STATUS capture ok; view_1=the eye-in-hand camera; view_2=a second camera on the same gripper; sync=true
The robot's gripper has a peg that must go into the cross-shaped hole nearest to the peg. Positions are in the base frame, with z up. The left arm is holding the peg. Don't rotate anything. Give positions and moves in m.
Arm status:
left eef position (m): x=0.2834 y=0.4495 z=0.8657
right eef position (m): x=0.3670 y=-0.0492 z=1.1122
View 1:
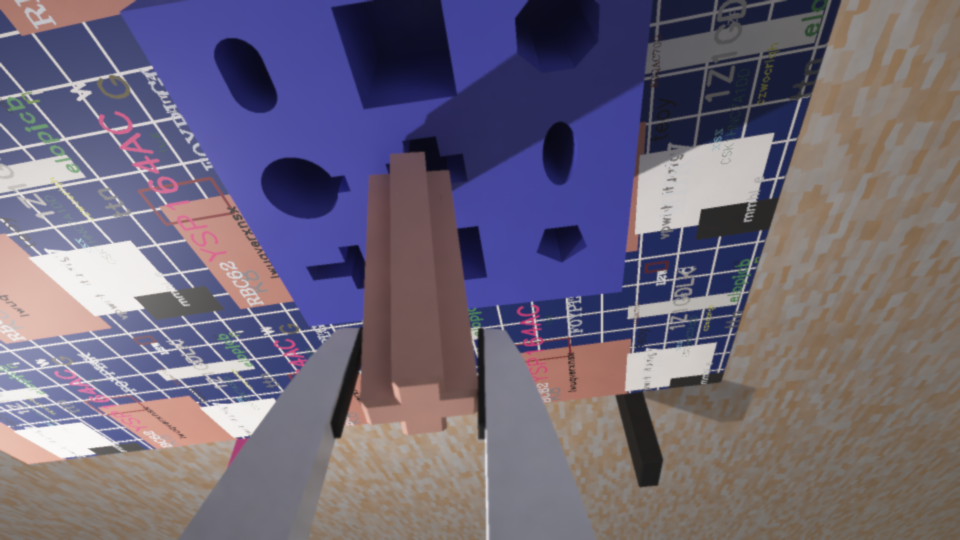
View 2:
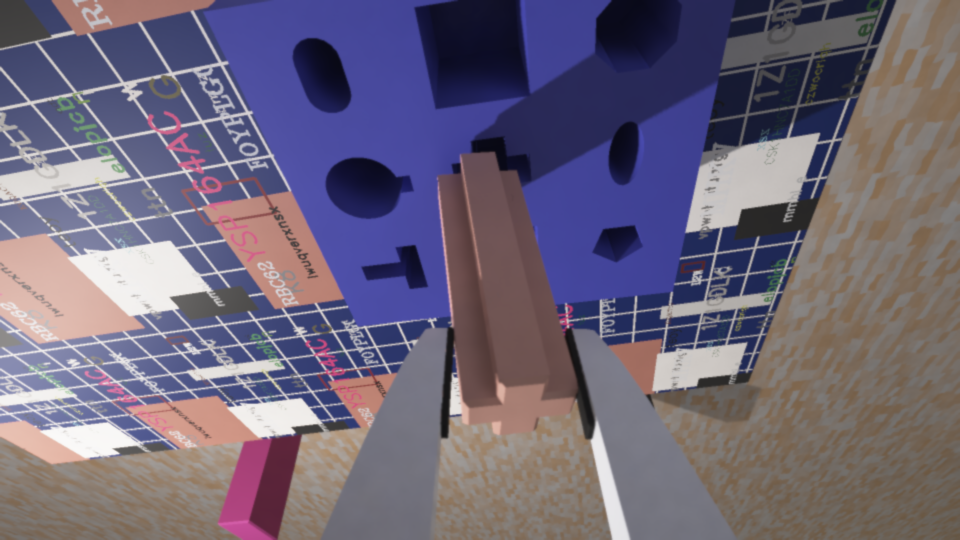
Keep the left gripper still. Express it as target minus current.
x=0.0000 y=0.0000 z=0.0000
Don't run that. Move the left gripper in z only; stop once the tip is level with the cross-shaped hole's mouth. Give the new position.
x=0.2834 y=0.4495 z=0.8609
